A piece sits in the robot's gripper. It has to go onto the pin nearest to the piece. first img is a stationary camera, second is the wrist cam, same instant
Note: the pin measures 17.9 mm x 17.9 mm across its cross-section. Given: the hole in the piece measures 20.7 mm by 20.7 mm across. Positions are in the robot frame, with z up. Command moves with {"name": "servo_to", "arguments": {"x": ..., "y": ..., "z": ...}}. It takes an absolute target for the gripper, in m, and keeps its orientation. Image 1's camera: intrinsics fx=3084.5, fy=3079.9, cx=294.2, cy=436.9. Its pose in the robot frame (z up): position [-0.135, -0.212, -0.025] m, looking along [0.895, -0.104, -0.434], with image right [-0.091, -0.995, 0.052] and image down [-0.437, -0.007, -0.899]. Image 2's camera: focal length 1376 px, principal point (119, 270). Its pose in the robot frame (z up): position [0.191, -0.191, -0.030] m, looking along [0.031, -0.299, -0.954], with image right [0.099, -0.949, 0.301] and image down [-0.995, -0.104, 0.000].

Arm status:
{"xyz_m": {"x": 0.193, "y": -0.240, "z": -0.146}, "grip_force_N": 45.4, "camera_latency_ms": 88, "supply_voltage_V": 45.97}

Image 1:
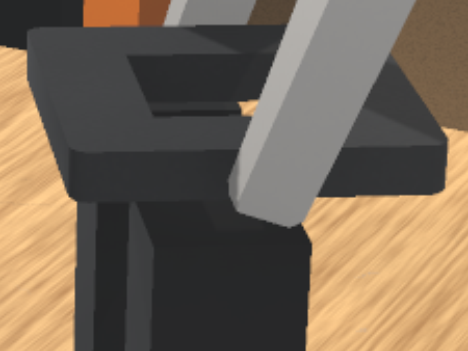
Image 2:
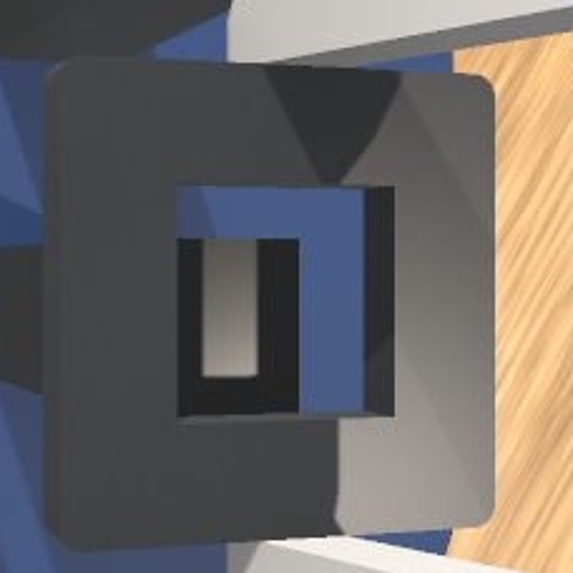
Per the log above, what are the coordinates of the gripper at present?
{"x": 0.193, "y": -0.240, "z": -0.146}

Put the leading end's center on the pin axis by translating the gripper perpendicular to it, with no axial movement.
{"name": "servo_to", "arguments": {"x": 0.190, "y": -0.239, "z": -0.146}}
